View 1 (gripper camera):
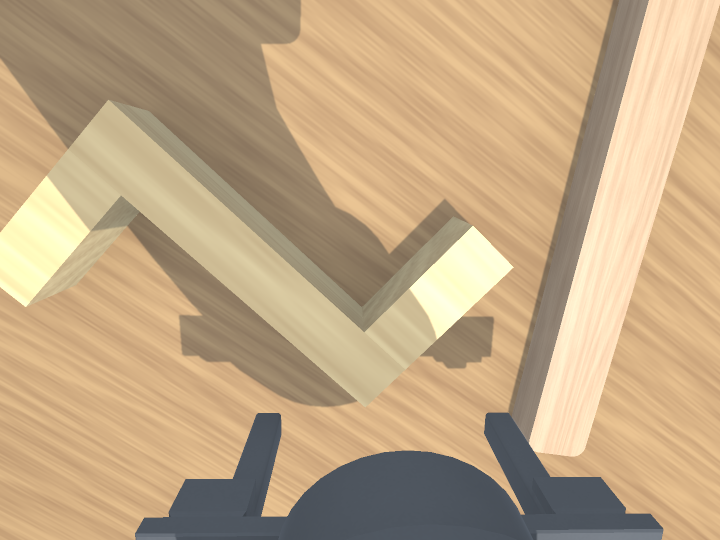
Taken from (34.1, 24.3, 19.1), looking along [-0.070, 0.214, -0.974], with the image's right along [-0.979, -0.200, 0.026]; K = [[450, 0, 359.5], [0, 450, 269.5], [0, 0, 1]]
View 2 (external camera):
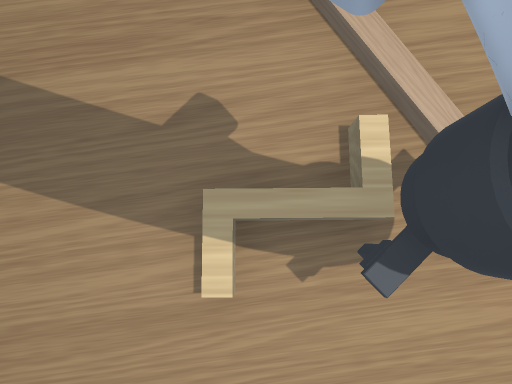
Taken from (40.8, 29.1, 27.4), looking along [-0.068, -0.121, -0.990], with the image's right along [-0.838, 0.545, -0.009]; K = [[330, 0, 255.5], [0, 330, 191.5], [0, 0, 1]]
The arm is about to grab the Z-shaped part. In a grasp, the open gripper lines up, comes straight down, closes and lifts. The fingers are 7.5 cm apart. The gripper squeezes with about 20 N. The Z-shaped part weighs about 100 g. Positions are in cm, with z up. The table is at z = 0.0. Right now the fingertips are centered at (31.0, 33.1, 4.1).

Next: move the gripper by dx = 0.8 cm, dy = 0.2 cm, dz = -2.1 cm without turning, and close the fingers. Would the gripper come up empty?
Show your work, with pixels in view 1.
Open fingertips: (269, 395) and (449, 395)
Their height above the table: 2.1 cm
Way in: clear.
The fingers overlap it by 1.0 cm from their tips.
They meet a corner or a slope.
That's too steep for friction to hold.
Answer: Yes.

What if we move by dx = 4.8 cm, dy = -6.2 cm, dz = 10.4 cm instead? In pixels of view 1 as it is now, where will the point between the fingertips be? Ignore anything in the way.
(147, 380)

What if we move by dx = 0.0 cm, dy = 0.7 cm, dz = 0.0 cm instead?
(379, 438)

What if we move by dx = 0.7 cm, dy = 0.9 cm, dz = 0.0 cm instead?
(359, 439)

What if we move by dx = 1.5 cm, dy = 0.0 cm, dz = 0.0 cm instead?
(342, 415)
